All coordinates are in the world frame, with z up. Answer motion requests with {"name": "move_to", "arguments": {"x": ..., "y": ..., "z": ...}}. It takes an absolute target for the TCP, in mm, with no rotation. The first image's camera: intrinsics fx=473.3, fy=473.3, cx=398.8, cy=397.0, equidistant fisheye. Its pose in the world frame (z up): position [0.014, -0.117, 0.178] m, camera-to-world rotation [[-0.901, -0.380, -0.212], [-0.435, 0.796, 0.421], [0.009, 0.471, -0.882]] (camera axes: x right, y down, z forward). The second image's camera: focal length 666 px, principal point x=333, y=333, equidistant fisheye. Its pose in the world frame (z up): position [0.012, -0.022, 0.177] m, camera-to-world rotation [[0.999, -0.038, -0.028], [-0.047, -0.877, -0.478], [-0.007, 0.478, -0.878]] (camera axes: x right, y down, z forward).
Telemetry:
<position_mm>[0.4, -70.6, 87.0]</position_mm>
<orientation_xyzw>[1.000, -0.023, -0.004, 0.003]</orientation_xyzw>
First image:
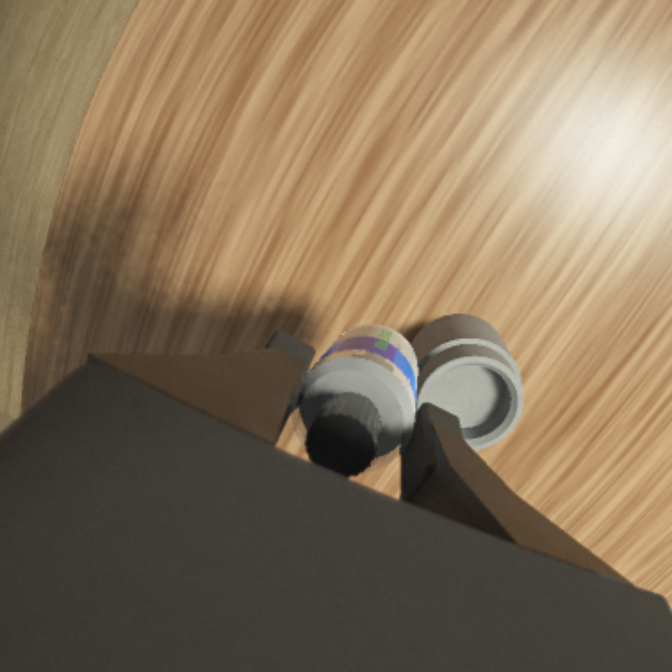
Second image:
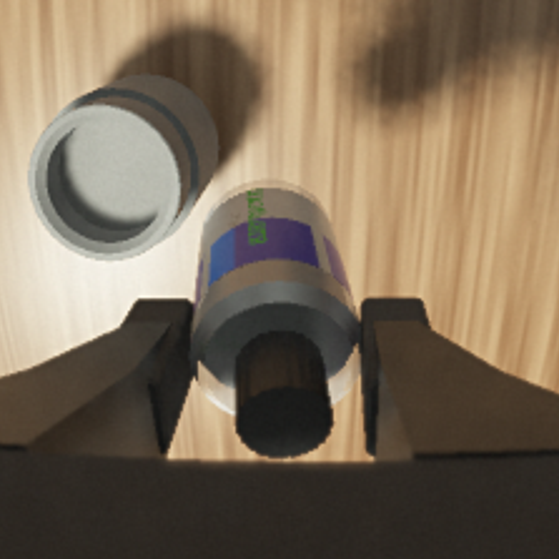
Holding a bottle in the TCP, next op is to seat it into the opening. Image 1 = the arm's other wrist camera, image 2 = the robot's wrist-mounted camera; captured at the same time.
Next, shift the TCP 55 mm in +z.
{"name": "move_to", "arguments": {"x": 0.4, "y": -70.6, "z": 142.0}}
